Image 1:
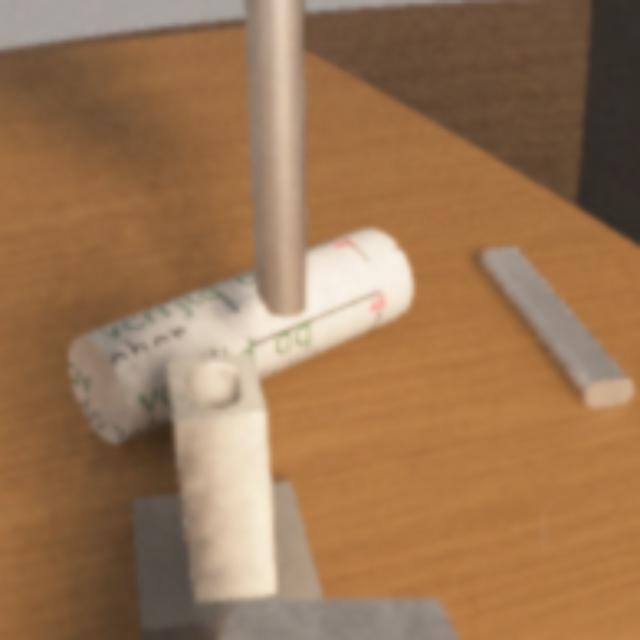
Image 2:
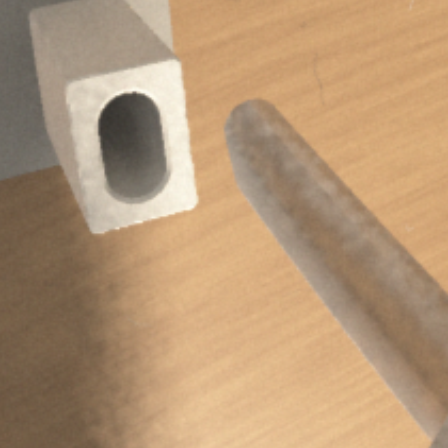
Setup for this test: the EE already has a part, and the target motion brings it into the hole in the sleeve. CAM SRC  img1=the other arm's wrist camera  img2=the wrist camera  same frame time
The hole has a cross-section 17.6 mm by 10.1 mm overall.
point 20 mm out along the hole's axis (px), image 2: (166, 199)
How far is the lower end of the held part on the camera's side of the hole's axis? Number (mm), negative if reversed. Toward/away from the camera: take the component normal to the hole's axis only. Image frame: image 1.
-4
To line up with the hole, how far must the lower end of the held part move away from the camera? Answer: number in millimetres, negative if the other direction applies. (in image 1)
-4
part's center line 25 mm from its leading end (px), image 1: (277, 184)
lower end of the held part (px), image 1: (281, 298)
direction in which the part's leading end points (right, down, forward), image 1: [-0.01, 0.80, 0.60]
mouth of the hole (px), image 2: (133, 147)
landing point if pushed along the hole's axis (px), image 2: (221, 110)
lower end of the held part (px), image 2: (257, 149)
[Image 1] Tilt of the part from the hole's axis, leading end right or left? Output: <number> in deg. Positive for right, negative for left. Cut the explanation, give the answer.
0
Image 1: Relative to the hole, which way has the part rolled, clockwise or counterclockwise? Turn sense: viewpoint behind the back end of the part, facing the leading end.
counterclockwise
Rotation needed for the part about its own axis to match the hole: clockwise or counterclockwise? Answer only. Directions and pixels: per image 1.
clockwise
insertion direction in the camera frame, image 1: [0.00, 0.84, 0.54]
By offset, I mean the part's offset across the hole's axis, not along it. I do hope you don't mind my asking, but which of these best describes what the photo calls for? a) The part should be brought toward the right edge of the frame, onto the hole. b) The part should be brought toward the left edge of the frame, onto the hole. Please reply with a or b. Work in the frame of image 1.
b
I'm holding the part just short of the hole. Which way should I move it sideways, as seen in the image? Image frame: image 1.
Left.
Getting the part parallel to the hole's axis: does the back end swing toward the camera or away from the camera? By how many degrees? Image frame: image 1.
4° away
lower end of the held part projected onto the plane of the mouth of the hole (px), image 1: (284, 371)
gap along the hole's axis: 17 mm
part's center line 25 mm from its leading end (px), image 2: (326, 234)
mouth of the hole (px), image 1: (214, 385)
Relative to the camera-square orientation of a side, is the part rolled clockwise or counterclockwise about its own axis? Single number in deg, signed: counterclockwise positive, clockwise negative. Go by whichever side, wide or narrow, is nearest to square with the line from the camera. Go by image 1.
15
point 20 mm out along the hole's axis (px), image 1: (208, 296)
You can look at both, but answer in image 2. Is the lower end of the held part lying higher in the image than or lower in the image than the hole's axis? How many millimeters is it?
1 mm higher
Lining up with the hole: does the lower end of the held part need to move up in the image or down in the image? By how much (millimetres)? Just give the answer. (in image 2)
1 mm down
